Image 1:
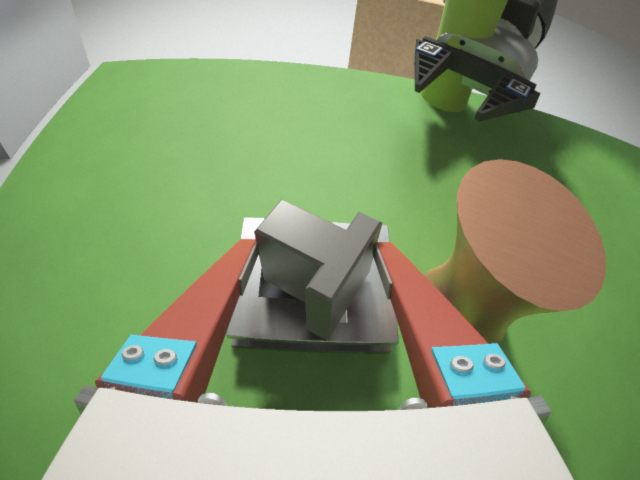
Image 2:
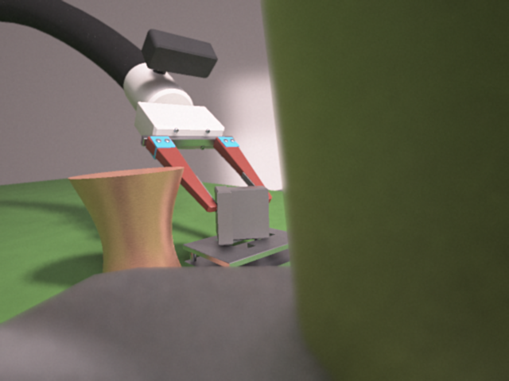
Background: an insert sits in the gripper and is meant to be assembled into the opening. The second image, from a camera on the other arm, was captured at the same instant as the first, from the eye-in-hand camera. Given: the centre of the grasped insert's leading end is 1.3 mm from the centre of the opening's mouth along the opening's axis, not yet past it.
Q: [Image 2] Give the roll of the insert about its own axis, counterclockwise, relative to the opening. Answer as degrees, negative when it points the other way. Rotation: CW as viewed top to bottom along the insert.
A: -30

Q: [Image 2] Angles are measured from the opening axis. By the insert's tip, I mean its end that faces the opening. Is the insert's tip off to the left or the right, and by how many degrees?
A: The left, 3°

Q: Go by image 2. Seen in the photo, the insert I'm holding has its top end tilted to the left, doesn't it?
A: No

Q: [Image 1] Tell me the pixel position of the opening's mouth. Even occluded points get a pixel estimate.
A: (303, 280)

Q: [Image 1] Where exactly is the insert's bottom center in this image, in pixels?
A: (311, 285)

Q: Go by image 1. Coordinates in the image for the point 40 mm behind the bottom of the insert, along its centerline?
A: (311, 236)

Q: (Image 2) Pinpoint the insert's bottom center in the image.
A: (242, 237)

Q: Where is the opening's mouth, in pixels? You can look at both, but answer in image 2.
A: (248, 238)

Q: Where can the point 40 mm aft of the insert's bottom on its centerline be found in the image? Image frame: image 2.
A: (241, 189)

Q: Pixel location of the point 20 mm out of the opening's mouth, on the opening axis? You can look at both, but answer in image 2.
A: (246, 214)

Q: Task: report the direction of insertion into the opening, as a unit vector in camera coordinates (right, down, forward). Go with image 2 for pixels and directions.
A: [0.08, 0.99, 0.14]

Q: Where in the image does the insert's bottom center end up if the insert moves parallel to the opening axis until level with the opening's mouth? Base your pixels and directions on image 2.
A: (242, 238)

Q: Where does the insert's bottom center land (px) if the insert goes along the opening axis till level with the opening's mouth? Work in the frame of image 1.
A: (311, 286)

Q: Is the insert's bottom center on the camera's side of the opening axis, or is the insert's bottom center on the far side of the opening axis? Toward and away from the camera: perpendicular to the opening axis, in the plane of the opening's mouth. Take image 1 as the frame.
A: Camera's side

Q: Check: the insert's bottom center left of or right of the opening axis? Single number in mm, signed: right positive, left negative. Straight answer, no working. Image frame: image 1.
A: 4.1

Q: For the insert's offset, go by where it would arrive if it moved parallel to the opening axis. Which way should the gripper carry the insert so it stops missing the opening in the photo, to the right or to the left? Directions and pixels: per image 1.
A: It should carry it to the left.
